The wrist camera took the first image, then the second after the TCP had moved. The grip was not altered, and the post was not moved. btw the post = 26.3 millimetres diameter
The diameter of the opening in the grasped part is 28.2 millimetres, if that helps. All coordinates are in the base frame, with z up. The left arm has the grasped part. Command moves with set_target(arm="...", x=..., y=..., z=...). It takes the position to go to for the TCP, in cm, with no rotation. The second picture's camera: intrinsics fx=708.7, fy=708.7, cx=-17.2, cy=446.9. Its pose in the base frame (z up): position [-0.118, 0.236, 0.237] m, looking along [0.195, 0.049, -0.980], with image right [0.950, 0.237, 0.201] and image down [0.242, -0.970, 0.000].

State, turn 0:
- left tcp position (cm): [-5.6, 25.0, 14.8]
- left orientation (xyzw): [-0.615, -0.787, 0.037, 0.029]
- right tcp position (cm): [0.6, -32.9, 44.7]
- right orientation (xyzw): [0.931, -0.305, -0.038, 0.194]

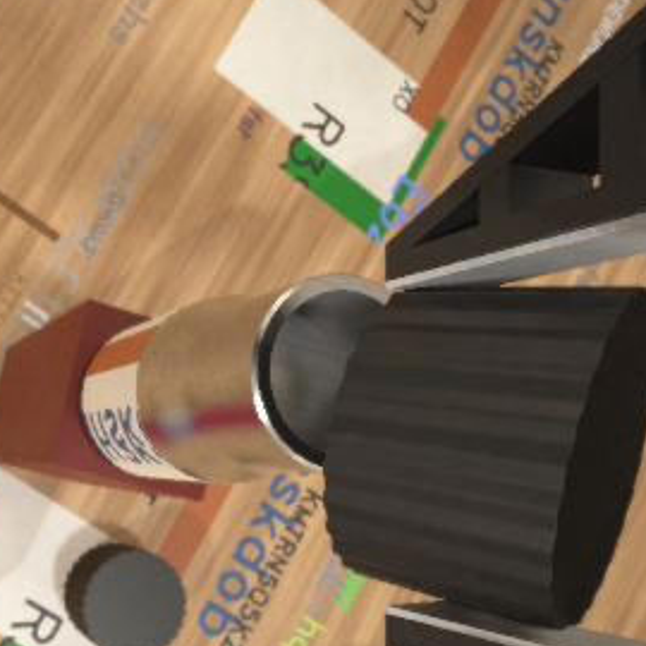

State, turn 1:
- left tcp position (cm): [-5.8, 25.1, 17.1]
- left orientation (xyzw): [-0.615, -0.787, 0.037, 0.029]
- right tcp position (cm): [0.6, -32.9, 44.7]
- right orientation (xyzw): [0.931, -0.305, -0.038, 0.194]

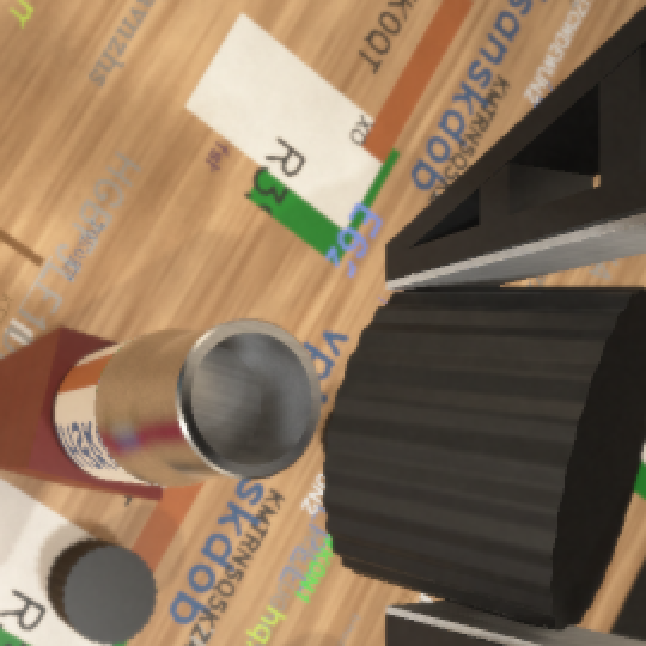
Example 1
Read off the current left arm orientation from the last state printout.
[-0.615, -0.787, 0.037, 0.029]
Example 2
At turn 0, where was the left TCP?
[-5.6, 25.0, 14.8]
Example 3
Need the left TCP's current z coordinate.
17.1 cm
